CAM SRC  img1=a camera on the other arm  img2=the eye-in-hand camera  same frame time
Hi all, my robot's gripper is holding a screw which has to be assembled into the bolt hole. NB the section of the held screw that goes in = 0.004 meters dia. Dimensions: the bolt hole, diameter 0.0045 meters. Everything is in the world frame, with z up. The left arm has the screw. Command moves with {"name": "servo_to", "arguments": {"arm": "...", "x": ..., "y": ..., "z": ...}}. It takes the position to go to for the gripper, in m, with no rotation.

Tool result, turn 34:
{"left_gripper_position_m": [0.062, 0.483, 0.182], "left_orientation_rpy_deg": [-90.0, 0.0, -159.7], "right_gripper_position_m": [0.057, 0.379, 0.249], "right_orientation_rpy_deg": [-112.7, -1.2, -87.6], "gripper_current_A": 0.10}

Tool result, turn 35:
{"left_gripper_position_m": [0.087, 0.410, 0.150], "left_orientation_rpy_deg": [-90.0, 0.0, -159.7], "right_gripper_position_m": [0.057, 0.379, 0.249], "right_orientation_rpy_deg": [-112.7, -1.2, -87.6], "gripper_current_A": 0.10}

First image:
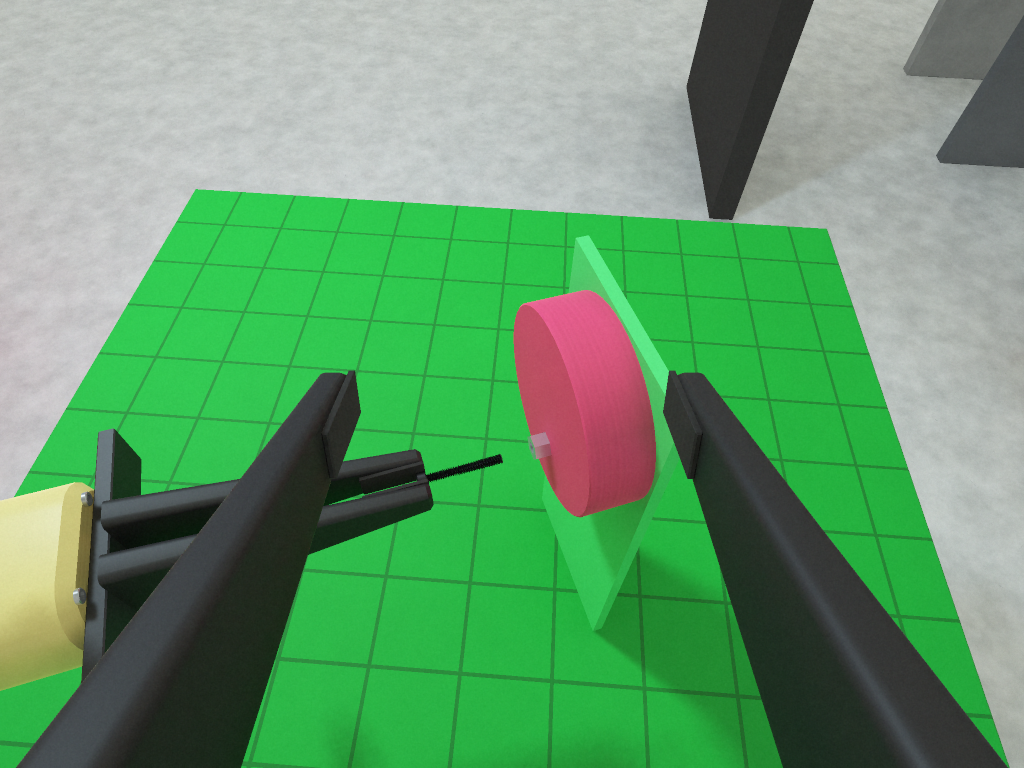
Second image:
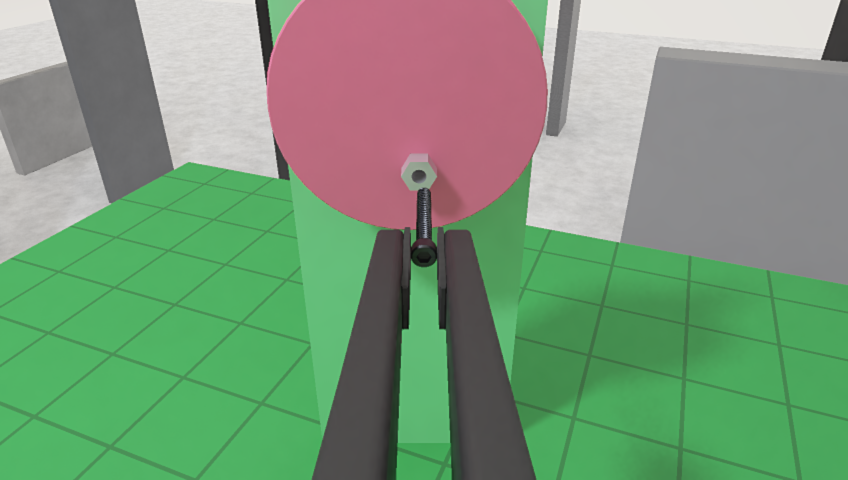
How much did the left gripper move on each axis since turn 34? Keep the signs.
[0.025, -0.073, -0.032]
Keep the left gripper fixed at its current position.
{"name": "servo_to", "arguments": {"arm": "left", "x": 0.087, "y": 0.410, "z": 0.150}}
